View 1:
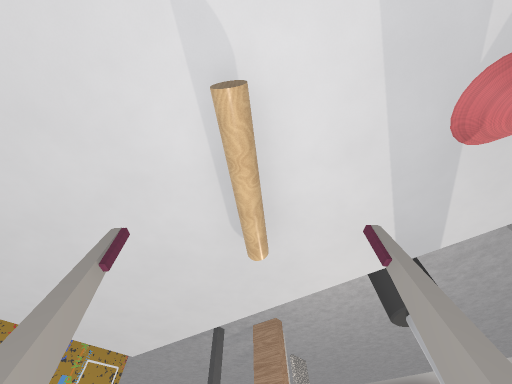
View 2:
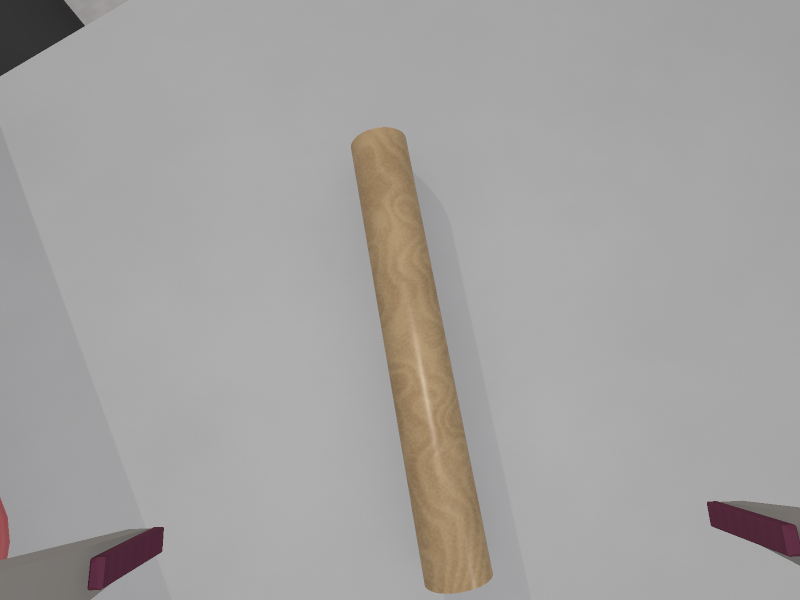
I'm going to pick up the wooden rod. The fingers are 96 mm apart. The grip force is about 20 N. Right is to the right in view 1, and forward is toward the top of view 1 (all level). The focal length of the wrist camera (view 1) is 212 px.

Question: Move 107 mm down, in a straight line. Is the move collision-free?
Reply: No

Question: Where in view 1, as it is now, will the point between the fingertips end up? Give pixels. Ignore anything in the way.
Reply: (248, 131)

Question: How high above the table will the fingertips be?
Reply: -8 mm
